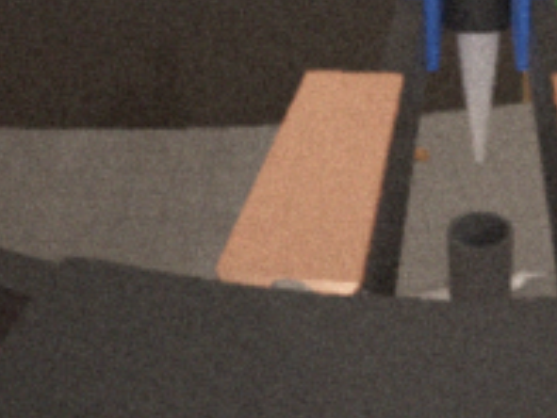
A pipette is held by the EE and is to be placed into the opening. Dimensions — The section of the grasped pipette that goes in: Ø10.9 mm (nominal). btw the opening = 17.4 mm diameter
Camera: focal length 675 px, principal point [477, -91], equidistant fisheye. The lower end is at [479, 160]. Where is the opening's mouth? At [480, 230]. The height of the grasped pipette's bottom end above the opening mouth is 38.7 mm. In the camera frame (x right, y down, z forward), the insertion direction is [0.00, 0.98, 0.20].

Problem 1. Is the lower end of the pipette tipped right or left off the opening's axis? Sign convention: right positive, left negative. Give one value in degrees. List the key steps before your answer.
Lower end at [479, 160]
30 mm back along its center line: [478, 50]
If it were straight, that would be at [479, 57]
The difference has a component of 1.1 px left
At about 4.03 px/mm, that's 1.1 / 4.03 = 0.3 mm
Its upper end leans asin(0.3 / 30) = 1° that way, so its lower end points right
Answer: 1
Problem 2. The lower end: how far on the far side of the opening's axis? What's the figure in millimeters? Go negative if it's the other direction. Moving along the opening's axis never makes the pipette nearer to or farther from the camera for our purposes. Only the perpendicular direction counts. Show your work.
Lower end at [479, 160], opening at [480, 230]
Gap along the axis ≈ 38.7 mm
Pushed straight in, it lands at [479, 268]
Its miss has a component of 37.8 px toward the camera
Scale that way ≈ 2.07 px/mm
Offset = 37.8 / 2.07 = 18.3 mm
Answer: -18.3
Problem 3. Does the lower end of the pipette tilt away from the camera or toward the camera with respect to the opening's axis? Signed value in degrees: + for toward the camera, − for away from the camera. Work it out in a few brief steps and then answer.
Lower end at [479, 160]
30 mm back along its center line: [478, 50]
If it were straight, that would be at [479, 57]
The difference has a component of 9.4 px away from the camera
At about 1.6 px/mm, that's 9.4 / 1.6 = 5.9 mm
Its upper end leans asin(5.9 / 30) = 11° that way, so its lower end points toward the camera
Answer: 11
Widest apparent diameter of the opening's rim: 56 px
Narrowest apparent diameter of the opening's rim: 33 px
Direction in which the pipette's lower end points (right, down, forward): [0.01, 1.00, 0.00]
